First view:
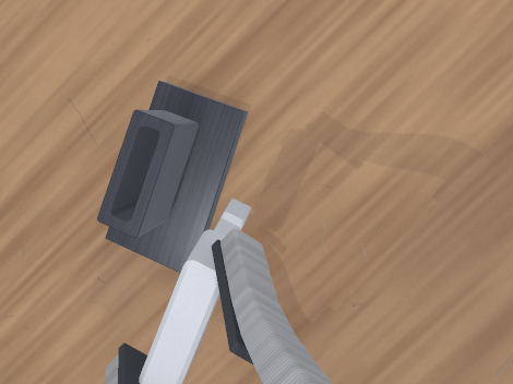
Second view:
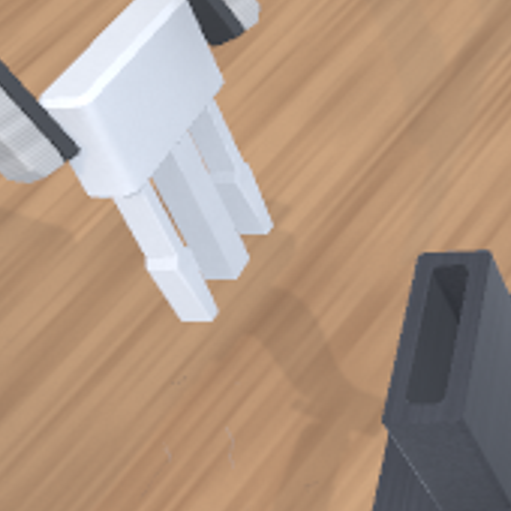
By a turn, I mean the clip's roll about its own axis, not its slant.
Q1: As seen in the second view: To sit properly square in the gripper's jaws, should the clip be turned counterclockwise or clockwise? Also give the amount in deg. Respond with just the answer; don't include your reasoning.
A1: Clockwise, 18 deg
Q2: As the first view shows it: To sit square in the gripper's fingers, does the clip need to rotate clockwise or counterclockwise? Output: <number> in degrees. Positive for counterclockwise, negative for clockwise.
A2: -18
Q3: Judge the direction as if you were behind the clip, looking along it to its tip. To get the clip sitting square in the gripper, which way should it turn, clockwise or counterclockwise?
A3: Clockwise
